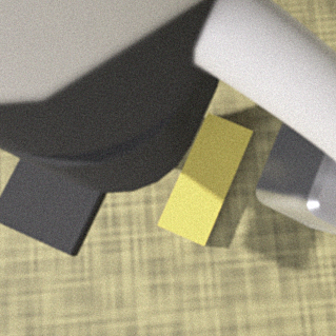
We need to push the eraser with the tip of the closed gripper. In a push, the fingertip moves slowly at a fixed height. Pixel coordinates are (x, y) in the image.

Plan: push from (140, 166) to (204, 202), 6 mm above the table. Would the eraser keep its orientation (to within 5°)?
No
